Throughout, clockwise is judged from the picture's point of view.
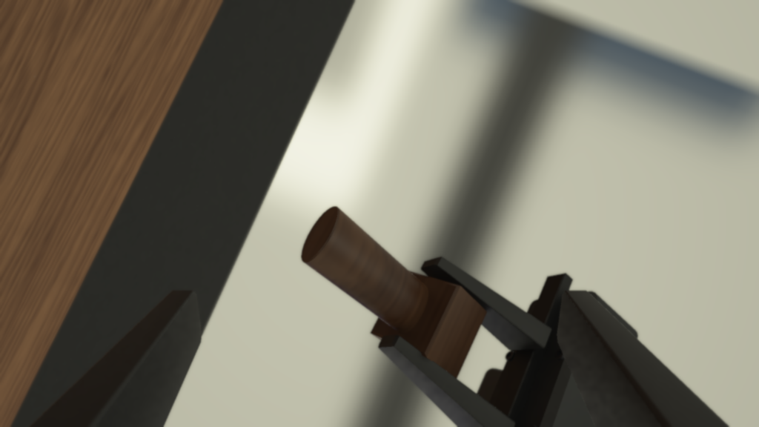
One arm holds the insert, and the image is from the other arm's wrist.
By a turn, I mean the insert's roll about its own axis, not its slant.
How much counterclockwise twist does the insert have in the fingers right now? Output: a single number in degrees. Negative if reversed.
-6
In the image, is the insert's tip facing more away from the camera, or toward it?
Toward
